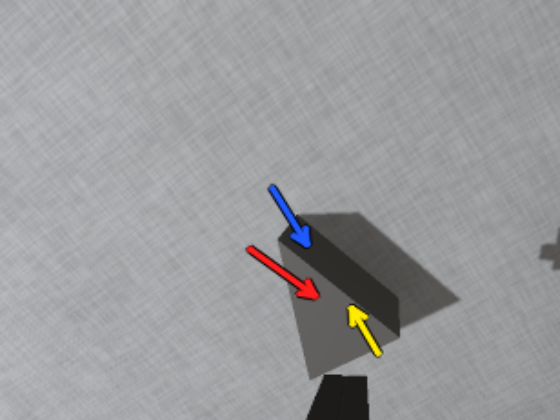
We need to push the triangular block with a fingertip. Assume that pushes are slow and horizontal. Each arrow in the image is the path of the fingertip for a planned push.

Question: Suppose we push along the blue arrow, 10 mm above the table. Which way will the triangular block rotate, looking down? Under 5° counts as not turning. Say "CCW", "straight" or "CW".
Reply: straight
